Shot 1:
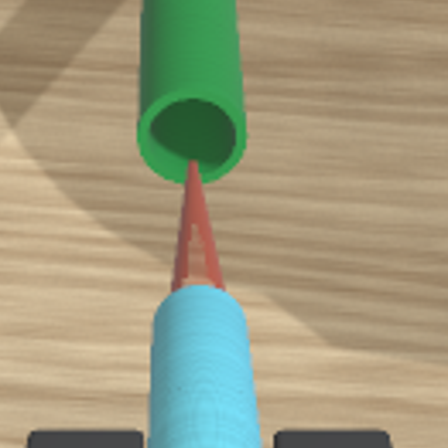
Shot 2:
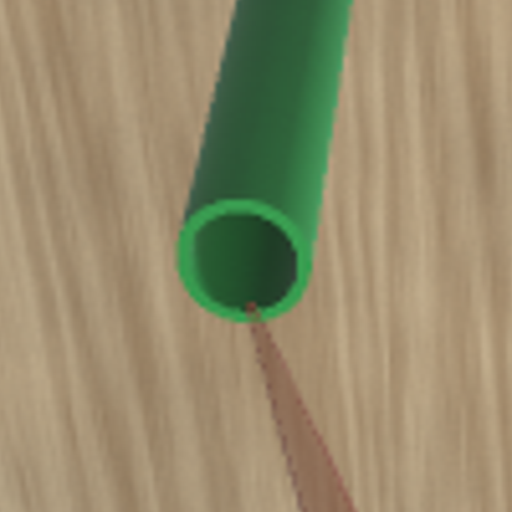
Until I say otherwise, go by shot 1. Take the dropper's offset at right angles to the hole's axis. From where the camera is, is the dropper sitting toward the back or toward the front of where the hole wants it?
front
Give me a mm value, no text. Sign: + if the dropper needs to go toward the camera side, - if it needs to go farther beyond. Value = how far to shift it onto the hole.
-1.6
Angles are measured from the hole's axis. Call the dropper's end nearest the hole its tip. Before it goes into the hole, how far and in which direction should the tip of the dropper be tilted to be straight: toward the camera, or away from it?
15° toward the camera
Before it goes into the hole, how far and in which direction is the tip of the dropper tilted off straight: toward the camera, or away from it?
15° away from the camera
